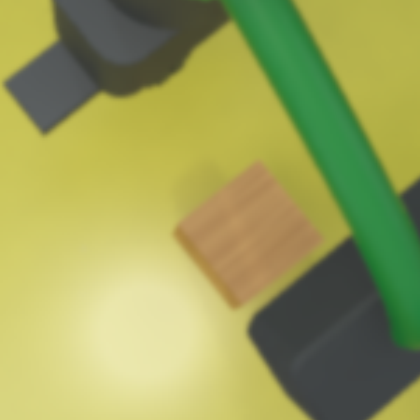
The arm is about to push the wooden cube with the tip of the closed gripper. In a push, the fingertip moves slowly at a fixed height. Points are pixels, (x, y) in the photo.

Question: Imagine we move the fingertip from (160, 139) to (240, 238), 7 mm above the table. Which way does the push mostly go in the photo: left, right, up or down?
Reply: down

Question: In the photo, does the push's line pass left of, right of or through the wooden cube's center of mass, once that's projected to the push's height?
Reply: Through it

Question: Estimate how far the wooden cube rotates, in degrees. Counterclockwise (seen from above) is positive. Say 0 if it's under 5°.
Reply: 0
